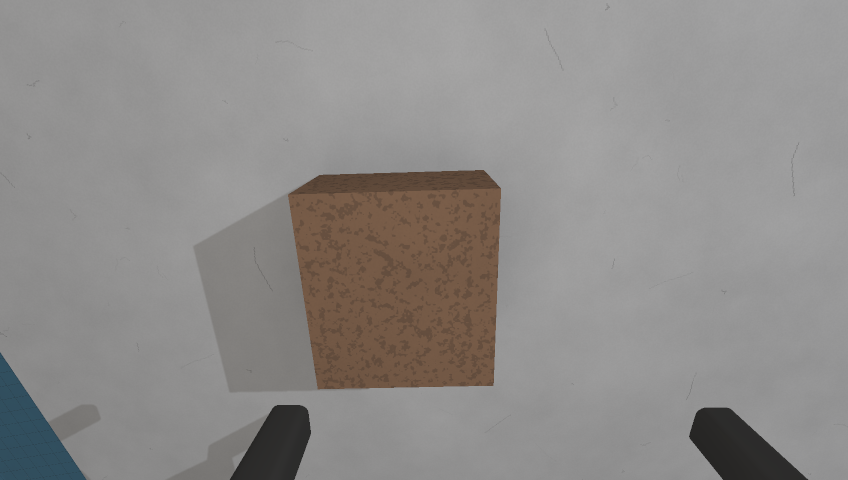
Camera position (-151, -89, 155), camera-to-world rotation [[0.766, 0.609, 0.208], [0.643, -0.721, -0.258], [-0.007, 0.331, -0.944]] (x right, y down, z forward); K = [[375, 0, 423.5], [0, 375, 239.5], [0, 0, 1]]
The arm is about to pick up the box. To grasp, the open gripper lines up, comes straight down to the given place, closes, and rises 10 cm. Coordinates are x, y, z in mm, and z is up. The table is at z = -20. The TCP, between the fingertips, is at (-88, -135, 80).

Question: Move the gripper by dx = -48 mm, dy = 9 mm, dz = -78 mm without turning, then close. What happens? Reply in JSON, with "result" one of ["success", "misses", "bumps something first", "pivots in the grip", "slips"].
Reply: {"result": "success"}

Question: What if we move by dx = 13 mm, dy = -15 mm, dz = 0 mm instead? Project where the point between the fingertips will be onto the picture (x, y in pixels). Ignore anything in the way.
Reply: (497, 479)

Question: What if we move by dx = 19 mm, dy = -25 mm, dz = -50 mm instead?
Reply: (468, 386)
